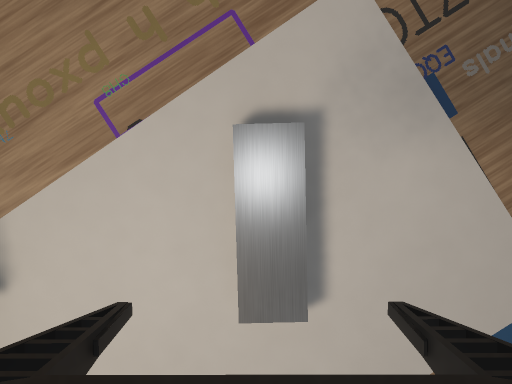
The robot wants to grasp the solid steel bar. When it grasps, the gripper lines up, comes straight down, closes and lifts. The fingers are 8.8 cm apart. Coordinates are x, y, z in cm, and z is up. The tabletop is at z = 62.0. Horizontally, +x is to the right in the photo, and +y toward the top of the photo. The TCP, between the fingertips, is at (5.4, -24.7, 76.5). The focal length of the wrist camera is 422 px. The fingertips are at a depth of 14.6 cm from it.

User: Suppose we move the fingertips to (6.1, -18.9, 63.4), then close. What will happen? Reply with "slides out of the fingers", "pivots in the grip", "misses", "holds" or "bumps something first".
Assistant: pivots in the grip

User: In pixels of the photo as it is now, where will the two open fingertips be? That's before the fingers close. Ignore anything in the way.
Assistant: (202, 148) and (339, 148)

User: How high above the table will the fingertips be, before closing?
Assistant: 1.4 cm
